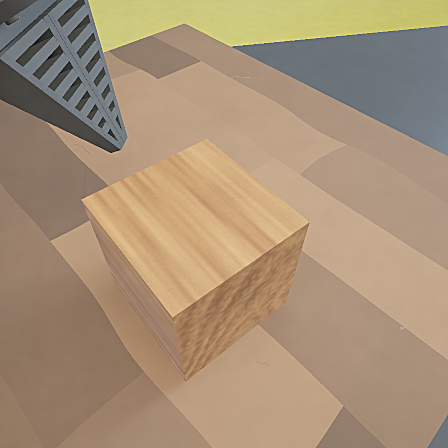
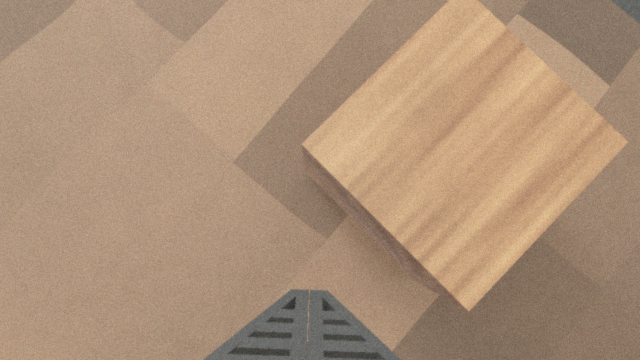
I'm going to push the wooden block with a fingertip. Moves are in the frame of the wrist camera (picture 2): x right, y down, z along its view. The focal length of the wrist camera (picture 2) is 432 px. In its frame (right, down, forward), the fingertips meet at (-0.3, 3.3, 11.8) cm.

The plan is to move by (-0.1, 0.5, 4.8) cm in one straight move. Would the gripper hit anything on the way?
No.

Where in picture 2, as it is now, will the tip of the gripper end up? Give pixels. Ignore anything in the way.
(310, 277)

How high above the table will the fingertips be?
1.0 cm

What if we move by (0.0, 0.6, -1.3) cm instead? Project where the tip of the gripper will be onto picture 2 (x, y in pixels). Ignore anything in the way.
(307, 338)

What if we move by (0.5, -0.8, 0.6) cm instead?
(326, 264)

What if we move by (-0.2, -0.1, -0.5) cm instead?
(301, 299)

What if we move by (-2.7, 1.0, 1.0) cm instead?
(217, 323)

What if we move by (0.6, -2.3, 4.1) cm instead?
(327, 206)

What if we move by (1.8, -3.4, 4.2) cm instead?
(360, 176)
